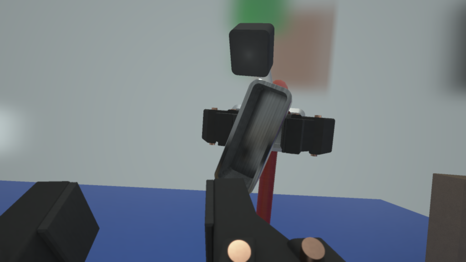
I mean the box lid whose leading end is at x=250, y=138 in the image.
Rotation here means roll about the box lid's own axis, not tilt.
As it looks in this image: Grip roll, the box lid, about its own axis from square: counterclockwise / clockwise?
clockwise
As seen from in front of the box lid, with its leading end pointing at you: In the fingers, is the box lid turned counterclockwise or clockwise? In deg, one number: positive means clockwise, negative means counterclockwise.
+18
